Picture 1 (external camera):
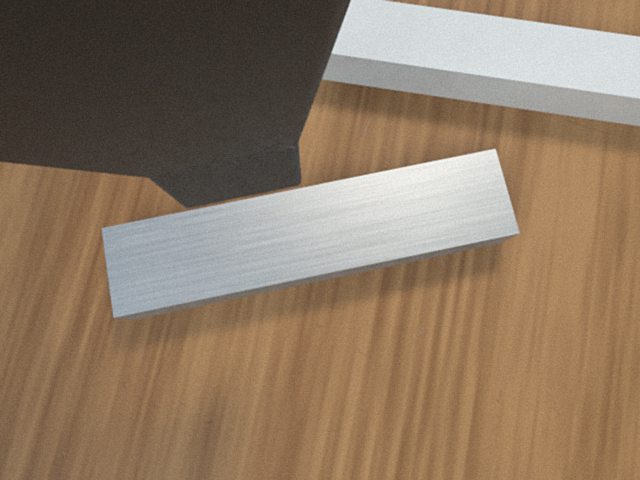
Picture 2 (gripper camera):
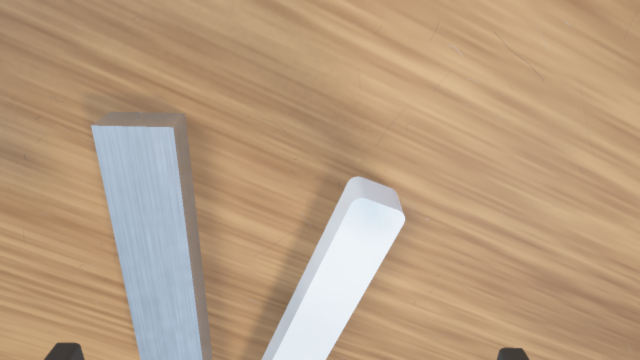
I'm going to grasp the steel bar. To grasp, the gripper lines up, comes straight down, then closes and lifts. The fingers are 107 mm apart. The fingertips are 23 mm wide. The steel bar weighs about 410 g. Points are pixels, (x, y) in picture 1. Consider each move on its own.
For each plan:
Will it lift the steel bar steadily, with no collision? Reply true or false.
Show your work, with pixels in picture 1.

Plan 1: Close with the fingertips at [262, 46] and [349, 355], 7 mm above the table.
Way in: a finger hits the hammer at [290, 20].
Answer: false

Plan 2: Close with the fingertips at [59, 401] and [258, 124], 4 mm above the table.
Way in: clear.
The fingers overlap it by 11 mm from their tips.
Width at the pads: 46 mm
Once gripped, the pads press on it about 10° from head-on.
Weight: about 410 g
Center of mass: [310, 235], 48 mm horizontally from the middle of where it's gripped
That's more twist than the pads can resist.
Answer: false

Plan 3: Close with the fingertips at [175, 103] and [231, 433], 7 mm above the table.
Way in: clear.
The fingers overlap it by 9 mm from their tips.
Width at the pads: 27 mm
Once gripped, the pads press on it head-on.
Weight: about 410 g
Center of mass: [310, 235], 35 mm horizontally from the middle of where it's gripped
The pads can hold that.
Answer: true

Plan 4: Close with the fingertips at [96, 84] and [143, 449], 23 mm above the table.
Way in: clear.
Between the pads: nothing. They close 7 mm short of it.
Answer: false

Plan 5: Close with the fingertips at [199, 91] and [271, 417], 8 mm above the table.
Way in: clear.
The fingers overlap it by 8 mm from their tips.
Width at the pads: 27 mm
Once gripped, the pads press on it head-on.
Weight: about 410 g
Center of mass: [310, 235], 24 mm horizontally from the middle of where it's gripped
The pads can hold that.
Answer: true
